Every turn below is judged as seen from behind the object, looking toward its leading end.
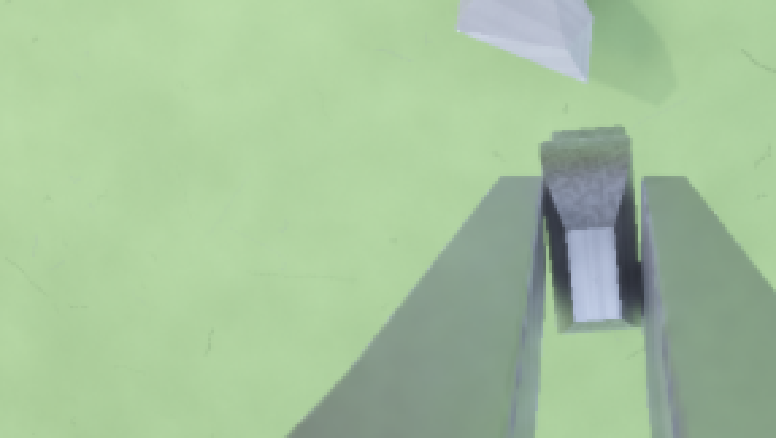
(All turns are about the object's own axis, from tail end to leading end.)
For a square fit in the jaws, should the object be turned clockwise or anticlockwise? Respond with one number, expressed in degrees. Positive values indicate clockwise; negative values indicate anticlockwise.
5
